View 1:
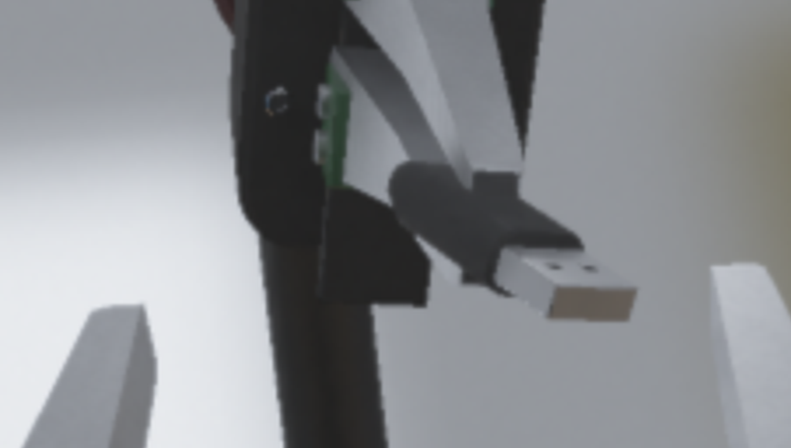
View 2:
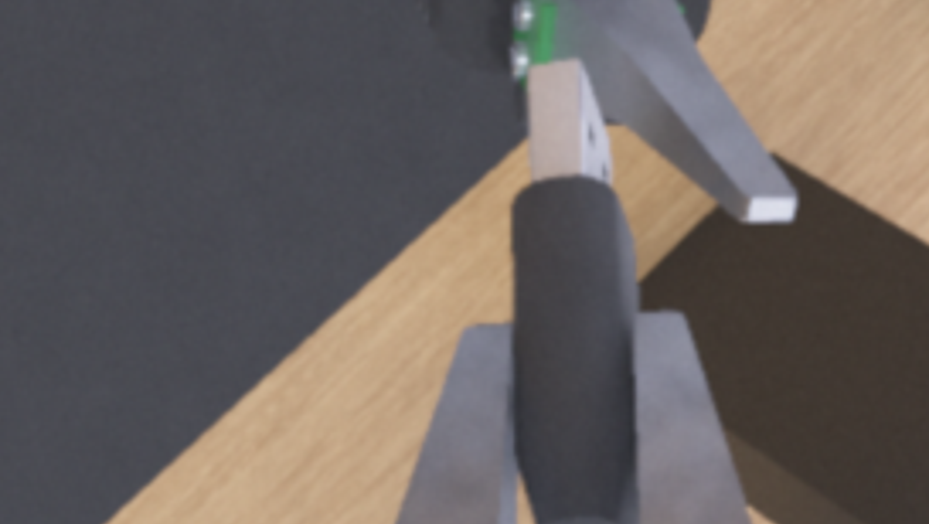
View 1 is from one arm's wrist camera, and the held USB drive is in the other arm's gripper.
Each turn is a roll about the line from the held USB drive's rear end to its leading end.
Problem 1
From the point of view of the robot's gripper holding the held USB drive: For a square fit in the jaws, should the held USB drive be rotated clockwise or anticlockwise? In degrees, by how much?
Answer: clockwise, 8°
